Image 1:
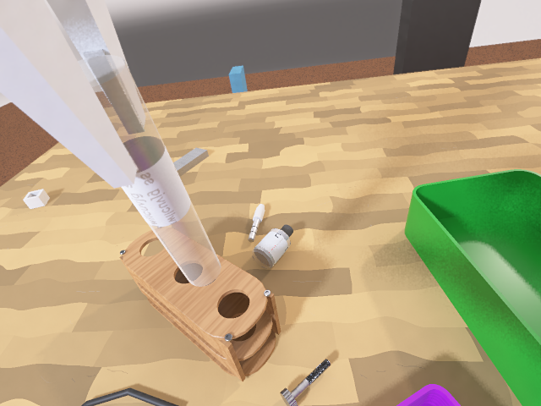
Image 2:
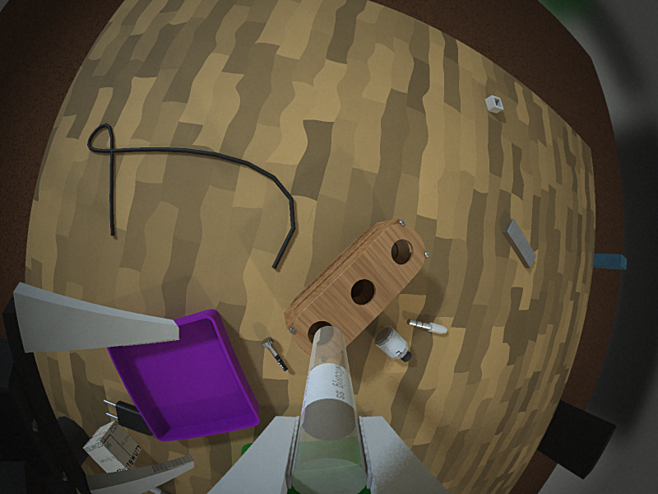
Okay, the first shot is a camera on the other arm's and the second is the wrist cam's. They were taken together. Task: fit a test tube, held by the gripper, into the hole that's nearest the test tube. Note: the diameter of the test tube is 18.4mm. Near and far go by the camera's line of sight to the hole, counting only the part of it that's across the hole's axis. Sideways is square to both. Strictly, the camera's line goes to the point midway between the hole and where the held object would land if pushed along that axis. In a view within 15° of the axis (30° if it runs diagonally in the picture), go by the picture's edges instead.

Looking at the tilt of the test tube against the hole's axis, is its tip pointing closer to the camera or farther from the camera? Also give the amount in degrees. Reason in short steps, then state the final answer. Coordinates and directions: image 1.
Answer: Tip at [204, 270]
50 mm back along its center line: [170, 213]
If it were straight, that would be at [173, 195]
The difference has a component of 13.6 px closer to the camera
At about 1.33 px/mm, that's 13.6 / 1.33 = 10.2 mm
Its back end leans asin(10.2 / 50) = 12° that way, so its tip points farther from the camera
=> Farther, 12°

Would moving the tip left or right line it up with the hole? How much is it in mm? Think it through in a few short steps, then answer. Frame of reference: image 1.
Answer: Tip at [204, 270], hole at [233, 303]
Gap along the axis ≈ 35.8 mm
Pushed straight in, it lands at [219, 309]
Its miss has a component of 15.0 px left
Scale that way ≈ 1.71 px/mm
Offset = 15.0 / 1.71 = 8.8 mm
=> Right, 8.8 mm
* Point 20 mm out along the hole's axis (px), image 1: [226, 283]
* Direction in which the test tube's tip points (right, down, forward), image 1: [0.10, 0.64, 0.77]
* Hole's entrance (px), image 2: [321, 333]
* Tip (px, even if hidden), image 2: [329, 339]
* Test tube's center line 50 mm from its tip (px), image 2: [329, 378]
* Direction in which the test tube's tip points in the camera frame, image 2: [0.00, 0.00, 1.00]
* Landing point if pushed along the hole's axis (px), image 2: [318, 323]

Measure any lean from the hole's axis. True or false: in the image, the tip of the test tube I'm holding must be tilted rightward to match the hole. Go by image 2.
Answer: False

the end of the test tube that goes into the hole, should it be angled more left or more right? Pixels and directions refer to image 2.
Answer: left

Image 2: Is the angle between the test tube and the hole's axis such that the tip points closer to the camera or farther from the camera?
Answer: Farther

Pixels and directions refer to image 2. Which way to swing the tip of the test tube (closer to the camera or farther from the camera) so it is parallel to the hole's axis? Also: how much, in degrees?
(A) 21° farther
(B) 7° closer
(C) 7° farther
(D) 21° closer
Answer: B
